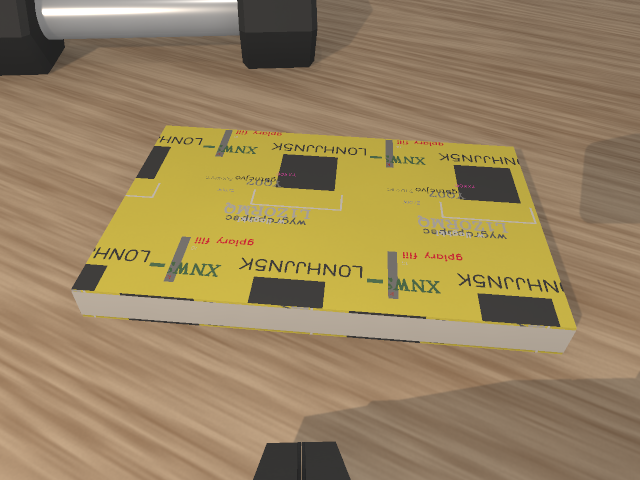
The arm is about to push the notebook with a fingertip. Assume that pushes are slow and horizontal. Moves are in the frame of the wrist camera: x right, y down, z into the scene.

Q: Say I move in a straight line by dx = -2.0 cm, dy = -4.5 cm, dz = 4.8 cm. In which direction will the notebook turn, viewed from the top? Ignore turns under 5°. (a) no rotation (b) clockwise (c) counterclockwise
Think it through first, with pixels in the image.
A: The push goes from [301, 460] to [246, 259].
In the image, it goes mostly up.
The center of mass is at [328, 219].
The push's line passes left of the center of mass.
Pushing up, left of the center of mass, turns it clockwise.
Answer: b

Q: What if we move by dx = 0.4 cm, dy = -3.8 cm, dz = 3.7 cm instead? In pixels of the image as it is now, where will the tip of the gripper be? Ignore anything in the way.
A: [320, 284]
